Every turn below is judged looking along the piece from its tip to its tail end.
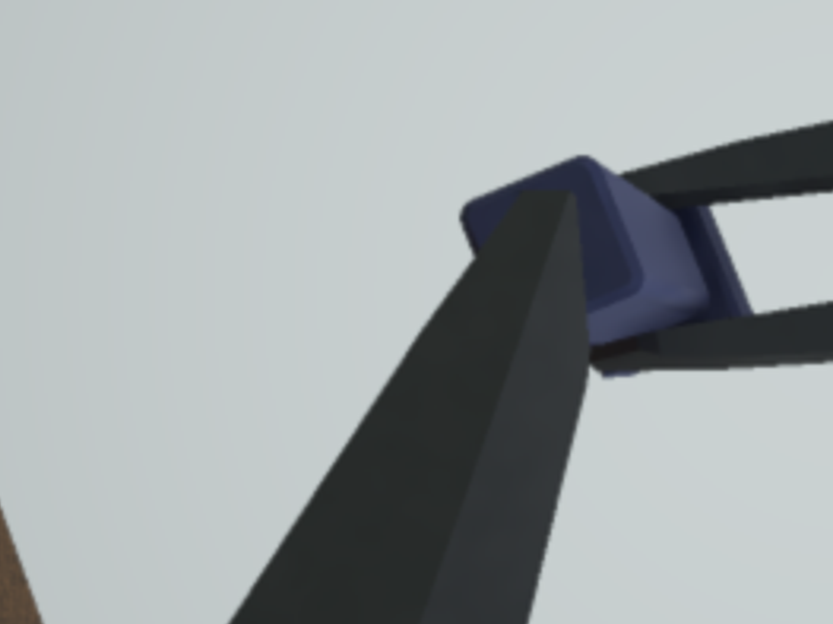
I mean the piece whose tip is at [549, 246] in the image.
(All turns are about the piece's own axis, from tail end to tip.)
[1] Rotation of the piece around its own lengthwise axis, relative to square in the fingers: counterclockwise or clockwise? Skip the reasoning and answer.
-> counterclockwise
